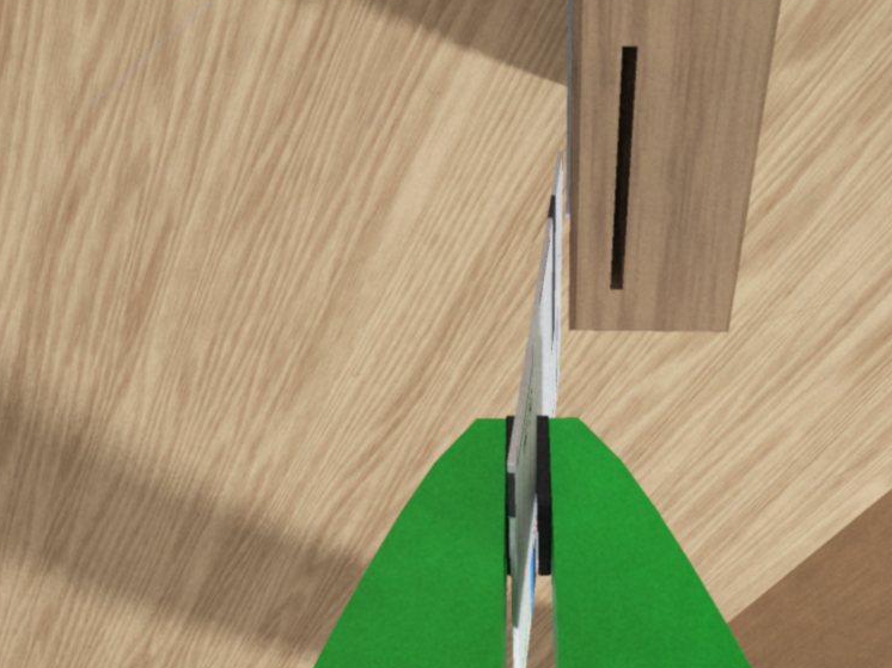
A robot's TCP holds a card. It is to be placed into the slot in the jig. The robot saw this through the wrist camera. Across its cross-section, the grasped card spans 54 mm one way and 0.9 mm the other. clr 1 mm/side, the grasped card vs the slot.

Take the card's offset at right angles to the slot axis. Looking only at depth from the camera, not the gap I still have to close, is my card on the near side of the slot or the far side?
It's on the far side.
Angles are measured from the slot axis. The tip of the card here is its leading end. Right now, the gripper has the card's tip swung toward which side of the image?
Right
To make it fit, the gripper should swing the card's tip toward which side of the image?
Left
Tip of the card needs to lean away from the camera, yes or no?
No
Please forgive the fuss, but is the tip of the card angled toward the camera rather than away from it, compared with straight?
No
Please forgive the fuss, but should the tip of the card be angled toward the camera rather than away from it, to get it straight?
Yes
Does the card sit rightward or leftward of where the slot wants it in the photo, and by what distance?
Leftward, 13 mm
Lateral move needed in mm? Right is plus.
13 mm
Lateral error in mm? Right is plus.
-13 mm
